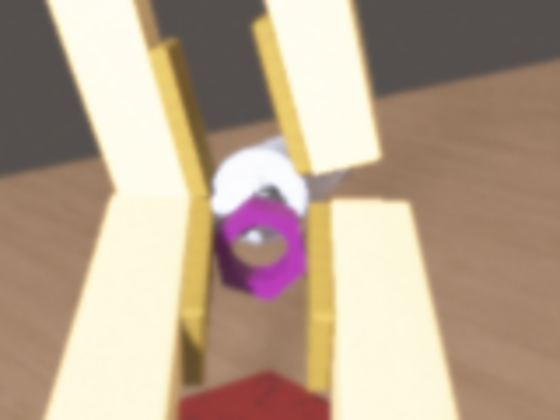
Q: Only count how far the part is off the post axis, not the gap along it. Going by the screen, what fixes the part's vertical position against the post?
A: Bring it higher

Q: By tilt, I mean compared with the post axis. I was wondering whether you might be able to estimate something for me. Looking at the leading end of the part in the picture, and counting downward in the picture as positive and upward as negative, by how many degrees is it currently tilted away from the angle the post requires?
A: -10°

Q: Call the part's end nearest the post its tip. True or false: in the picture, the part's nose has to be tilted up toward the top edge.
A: False

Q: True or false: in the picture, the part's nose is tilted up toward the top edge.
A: True

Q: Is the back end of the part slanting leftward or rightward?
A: It slants rightward.

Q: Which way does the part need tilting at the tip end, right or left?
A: Right

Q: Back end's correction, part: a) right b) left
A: b

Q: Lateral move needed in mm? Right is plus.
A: -3.3 mm

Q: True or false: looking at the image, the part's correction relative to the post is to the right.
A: False
